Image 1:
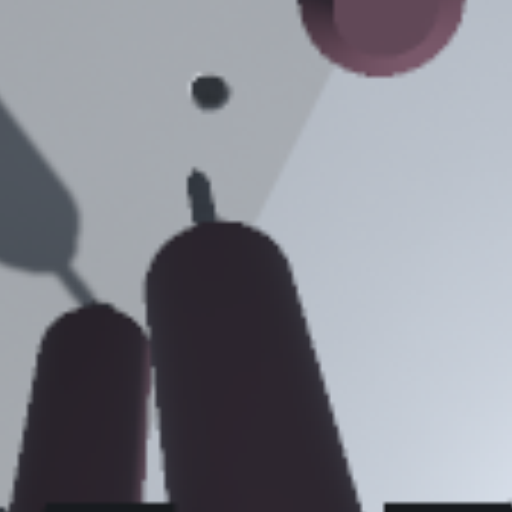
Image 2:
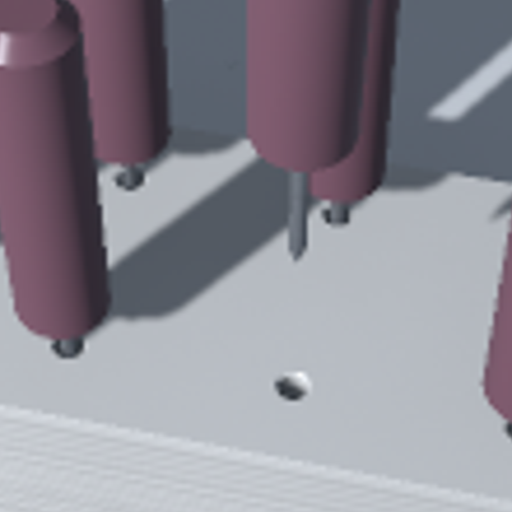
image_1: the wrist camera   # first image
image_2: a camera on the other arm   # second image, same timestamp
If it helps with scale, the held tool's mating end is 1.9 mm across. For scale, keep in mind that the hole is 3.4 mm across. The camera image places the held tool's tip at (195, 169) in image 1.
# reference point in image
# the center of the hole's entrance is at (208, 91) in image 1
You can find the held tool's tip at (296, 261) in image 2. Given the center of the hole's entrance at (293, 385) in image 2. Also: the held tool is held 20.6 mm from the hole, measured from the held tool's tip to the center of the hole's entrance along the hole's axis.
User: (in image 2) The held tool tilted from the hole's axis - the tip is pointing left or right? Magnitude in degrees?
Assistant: left, 1°
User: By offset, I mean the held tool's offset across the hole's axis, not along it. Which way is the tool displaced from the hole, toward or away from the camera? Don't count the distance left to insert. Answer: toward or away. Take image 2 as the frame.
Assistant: away
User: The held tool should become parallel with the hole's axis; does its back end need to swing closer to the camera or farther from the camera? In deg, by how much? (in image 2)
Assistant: farther, 4°
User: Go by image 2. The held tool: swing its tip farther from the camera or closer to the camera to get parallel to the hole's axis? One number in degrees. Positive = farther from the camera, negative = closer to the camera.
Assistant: -4
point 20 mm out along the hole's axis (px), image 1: (210, 170)
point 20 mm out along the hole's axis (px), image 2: (296, 275)
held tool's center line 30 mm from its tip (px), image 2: (305, 72)
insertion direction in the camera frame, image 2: [-0.03, 0.62, 0.78]
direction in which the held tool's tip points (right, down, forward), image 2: [-0.04, 0.56, 0.83]
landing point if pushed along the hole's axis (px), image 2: (293, 376)
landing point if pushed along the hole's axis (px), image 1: (195, 88)
